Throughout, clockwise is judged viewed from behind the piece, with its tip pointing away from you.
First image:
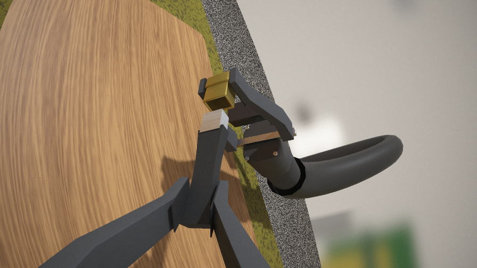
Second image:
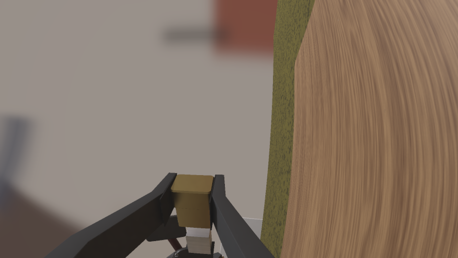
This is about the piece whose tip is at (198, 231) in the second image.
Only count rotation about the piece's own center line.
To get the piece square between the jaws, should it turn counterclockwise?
no
